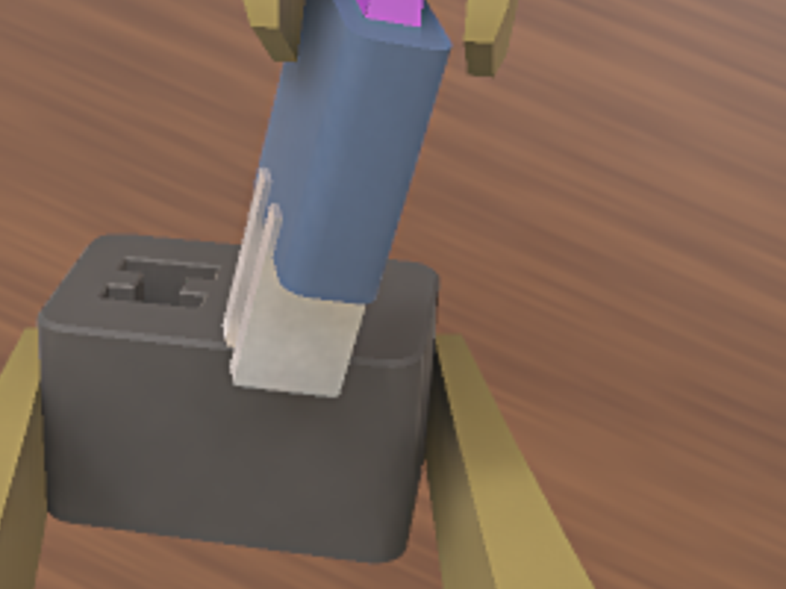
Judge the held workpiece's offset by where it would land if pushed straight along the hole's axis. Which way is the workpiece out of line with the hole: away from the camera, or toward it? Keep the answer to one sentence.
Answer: It is out of line toward the camera.
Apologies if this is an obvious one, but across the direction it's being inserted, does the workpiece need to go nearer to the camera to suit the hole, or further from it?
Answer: further
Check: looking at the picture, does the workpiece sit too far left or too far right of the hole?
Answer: Too far right
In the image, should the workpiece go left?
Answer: Yes
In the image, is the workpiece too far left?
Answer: No
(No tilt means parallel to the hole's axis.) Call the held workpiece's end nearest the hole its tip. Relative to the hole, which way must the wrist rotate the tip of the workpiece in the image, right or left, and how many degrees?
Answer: Right, 11 degrees
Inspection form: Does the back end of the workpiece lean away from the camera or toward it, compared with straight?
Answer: The back end leans 4° toward the camera.
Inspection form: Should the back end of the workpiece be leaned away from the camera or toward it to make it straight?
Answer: The back end should be leaned 4° away from the camera.
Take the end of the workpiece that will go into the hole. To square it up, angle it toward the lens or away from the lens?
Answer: Toward the lens
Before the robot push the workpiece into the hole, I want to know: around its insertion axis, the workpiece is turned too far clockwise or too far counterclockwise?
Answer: Too far counterclockwise
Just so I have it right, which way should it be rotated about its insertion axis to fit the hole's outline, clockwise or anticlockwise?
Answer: Clockwise
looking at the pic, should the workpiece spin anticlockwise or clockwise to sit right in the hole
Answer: clockwise
